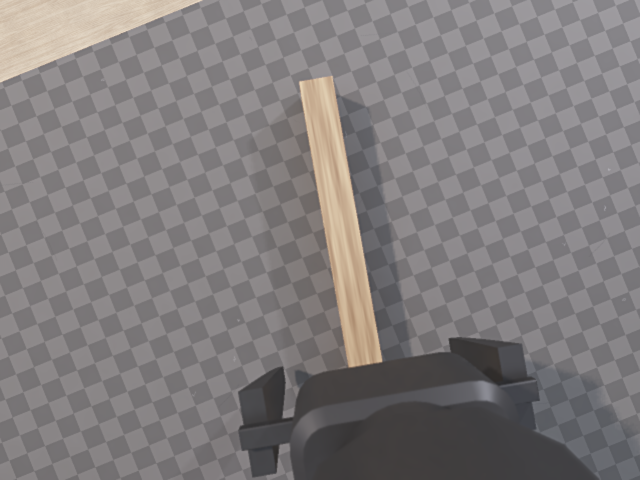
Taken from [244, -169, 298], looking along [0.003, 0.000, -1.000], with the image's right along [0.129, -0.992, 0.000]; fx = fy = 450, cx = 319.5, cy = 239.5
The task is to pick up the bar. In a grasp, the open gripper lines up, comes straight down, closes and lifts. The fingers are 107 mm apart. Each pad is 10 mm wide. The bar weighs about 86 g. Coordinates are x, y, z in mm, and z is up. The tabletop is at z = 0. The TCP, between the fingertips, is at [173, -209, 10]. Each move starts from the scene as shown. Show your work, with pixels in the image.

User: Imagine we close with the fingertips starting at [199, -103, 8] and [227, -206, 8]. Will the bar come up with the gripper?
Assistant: Open fingertips: [209, 297] and [373, 274]
Their height above the table: 8 mm
Way in: clear.
The fingers overlap it by 21 mm from their tips.
Width at the pads: 19 mm
Once gripped, the pads press on it head-on.
Weight: about 86 g
Center of mass: [350, 281], 2 mm horizontally from the middle of where it's gripped
The pads can hold that.
Answer: Yes.

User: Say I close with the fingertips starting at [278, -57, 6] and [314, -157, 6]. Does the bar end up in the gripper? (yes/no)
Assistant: Open fingertips: [155, 167] and [316, 131]
Their height above the table: 6 mm
Way in: a finger hits the bar at [314, 116].
Answer: no

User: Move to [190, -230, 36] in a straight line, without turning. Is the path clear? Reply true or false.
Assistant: Path of the gripper's tip: [367, 359] to [411, 346]
Height above the table: 10 mm to 36 mm
Nothing is in the way.
Answer: true
